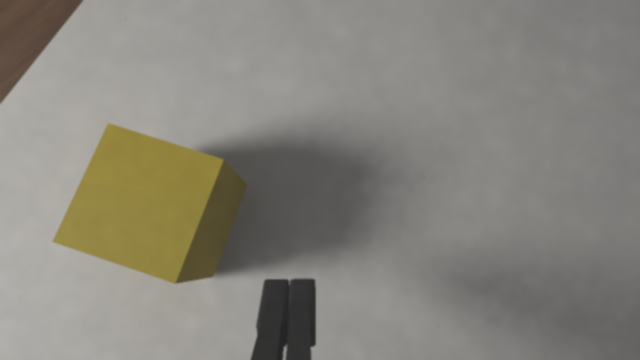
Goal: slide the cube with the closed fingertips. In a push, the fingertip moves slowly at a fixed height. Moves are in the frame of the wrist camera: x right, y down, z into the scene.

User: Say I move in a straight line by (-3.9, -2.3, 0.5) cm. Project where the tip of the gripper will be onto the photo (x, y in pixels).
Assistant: (184, 221)

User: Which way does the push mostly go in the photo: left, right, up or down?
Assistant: left

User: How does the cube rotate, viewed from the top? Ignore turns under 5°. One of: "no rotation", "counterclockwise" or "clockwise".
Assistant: no rotation

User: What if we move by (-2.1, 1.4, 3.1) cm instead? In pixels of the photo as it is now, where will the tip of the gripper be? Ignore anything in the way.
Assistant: (246, 299)

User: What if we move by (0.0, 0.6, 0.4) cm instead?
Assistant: (291, 301)
